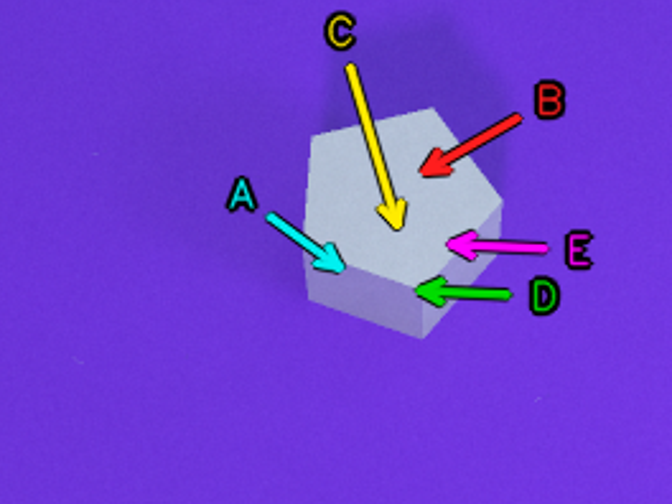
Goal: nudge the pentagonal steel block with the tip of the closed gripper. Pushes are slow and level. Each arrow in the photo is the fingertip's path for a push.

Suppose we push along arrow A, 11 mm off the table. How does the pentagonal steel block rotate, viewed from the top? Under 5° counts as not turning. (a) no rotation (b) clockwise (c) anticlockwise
c
